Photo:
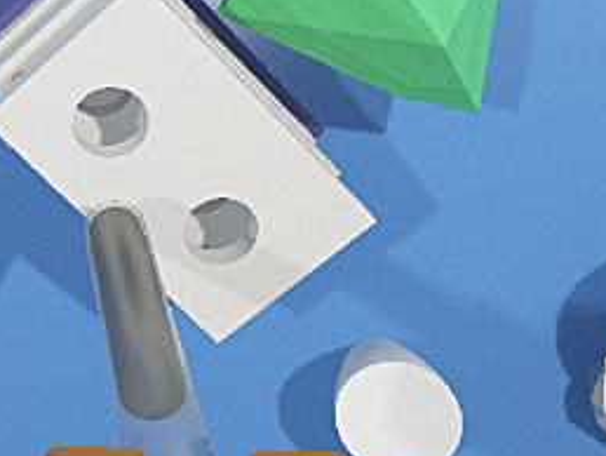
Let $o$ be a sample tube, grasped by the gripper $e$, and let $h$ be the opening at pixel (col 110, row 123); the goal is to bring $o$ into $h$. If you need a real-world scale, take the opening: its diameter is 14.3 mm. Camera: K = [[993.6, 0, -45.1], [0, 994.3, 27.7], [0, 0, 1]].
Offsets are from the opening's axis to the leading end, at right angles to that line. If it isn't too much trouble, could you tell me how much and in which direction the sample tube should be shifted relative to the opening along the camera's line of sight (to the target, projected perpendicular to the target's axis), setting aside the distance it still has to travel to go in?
14 mm toward the camera
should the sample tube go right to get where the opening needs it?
yes
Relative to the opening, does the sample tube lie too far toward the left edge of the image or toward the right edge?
It lies too far toward the left edge.
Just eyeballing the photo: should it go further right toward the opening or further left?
It should go further right.
